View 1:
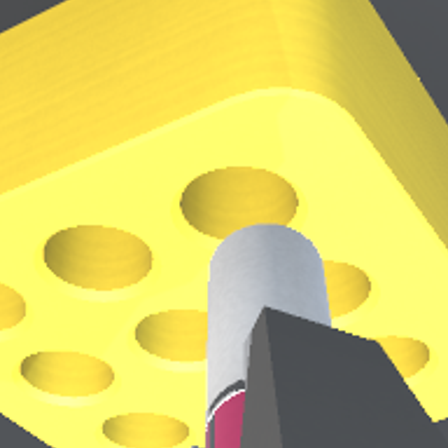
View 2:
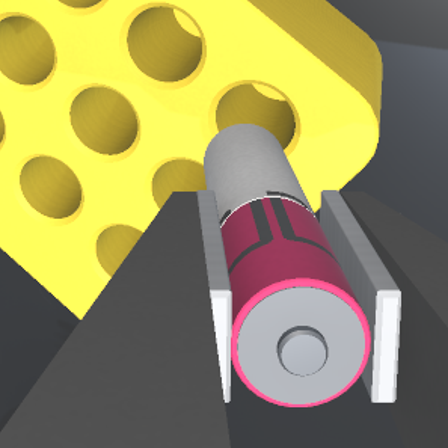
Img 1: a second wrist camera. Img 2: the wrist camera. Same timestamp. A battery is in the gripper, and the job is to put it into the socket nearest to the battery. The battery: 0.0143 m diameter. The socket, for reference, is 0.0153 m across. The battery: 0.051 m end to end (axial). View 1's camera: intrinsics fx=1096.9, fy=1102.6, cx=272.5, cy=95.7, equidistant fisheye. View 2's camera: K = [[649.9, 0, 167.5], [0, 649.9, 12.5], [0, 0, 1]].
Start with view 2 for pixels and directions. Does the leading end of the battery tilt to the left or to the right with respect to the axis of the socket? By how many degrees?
left, 14°
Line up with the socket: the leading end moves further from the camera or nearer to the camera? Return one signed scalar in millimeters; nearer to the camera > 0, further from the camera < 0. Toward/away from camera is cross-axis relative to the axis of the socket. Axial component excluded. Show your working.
View 2: leading end at (243, 161), socket at (253, 123)
View 1: leading end at (265, 271), socket at (239, 212)
Let g be the gap along the axis, d the offset away from view 2's camera, and s the offset to the right in view 2
s ≈ 1.3 mm
In view 2 it looks 6.7 mm out along the axis: 0.46 g + 0.89 d - 0.01 s = 6.7
In view 1 it looks 7.4 mm out along the axis: 0.77 g + 0.44 d - 0.45 s = 7.4
Solving: g = 8.6 mm, d = 3.1 mm
=> 3.1
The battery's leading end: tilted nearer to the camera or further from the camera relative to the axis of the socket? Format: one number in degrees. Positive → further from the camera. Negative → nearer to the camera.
14
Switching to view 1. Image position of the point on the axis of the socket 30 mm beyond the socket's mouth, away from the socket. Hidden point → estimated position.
(243, 419)
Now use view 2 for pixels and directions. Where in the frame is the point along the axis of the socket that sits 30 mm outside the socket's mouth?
(212, 211)
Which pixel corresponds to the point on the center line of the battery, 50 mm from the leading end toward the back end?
(301, 346)
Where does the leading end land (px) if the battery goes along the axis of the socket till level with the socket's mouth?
(253, 140)
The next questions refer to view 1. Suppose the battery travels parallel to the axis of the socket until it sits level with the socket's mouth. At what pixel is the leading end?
(263, 218)
